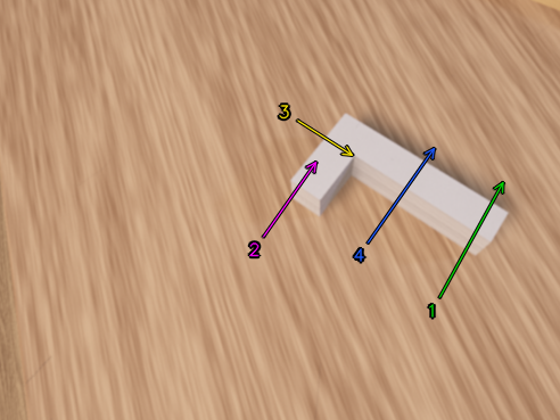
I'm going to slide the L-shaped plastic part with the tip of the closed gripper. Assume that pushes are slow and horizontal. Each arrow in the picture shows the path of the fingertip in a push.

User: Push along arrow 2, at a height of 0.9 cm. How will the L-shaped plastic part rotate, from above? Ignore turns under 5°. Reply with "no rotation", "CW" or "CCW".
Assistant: CW

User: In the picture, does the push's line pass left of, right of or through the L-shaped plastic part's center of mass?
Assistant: Left of it

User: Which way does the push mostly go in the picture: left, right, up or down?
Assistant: up

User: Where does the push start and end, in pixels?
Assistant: From [263, 236] to [315, 162]
